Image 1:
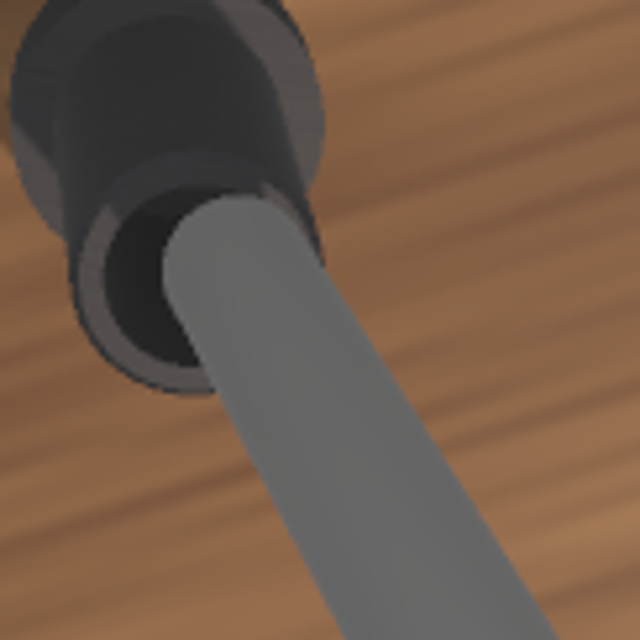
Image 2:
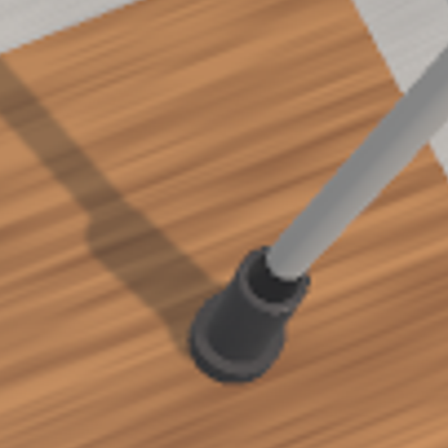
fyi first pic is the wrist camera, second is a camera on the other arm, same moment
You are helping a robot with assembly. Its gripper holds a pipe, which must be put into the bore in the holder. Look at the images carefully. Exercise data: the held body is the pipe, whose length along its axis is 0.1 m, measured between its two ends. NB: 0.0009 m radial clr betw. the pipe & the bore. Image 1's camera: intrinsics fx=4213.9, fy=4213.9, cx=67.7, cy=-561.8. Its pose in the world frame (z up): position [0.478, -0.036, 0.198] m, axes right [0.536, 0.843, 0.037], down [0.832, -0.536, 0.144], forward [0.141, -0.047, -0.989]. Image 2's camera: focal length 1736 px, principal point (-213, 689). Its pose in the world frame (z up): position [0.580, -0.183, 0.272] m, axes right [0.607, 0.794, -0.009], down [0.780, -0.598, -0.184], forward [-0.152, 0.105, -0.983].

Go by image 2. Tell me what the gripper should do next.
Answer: Swing the pipe's back end 6.8 degrees to the left, pivoting on its tip. Move the pipe 0.1 cm to the left and 0.2 cm toward the bottom of the picture. Then slide it straight in.
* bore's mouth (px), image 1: (197, 276)
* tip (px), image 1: (235, 267)
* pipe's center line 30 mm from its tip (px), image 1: (401, 556)
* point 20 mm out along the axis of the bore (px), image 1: (233, 456)
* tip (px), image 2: (287, 260)
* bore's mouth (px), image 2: (273, 278)
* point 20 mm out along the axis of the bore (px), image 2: (312, 218)
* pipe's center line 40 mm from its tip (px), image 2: (410, 124)
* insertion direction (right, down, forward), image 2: [0.01, 0.18, 0.98]
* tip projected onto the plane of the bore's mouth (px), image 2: (281, 268)
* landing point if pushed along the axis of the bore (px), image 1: (230, 243)
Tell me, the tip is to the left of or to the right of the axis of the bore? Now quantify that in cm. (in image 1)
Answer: right, 0.2 cm
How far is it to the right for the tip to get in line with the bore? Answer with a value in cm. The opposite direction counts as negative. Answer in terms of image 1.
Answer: -0.2
